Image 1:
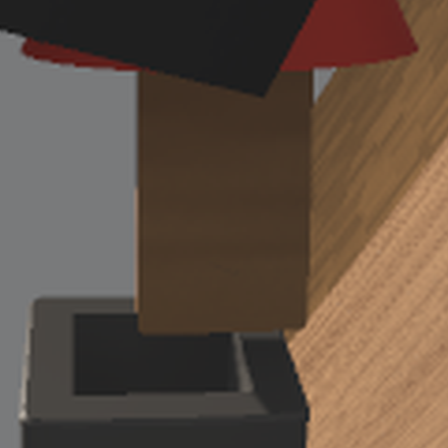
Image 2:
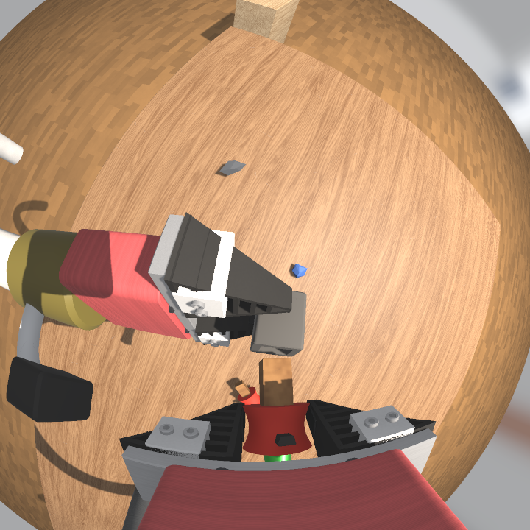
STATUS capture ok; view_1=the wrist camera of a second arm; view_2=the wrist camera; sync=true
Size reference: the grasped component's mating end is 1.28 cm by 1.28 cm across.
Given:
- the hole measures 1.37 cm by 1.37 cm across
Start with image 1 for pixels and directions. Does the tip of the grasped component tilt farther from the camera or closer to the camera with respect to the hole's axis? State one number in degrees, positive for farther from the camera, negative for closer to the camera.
-8

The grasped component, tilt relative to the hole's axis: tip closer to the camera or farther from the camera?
closer

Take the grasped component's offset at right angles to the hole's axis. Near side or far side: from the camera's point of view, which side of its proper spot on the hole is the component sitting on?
Far side

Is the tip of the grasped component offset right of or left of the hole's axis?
right

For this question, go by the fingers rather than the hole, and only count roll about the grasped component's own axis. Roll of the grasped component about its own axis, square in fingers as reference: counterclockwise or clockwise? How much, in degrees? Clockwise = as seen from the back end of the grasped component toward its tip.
8 degrees clockwise

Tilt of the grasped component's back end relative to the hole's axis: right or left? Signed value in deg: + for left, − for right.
+1

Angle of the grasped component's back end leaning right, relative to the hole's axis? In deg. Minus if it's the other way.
-1
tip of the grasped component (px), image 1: (216, 308)
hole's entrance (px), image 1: (158, 351)
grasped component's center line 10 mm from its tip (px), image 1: (218, 190)
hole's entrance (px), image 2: (274, 351)
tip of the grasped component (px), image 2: (274, 359)
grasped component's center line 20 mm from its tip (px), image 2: (275, 401)
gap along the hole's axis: 3 mm
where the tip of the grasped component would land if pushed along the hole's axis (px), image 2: (275, 352)
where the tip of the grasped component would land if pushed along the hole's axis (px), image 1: (214, 344)

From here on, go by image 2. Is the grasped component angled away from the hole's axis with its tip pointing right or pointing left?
left

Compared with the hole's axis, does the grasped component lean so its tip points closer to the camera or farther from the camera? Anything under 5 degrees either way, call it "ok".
ok
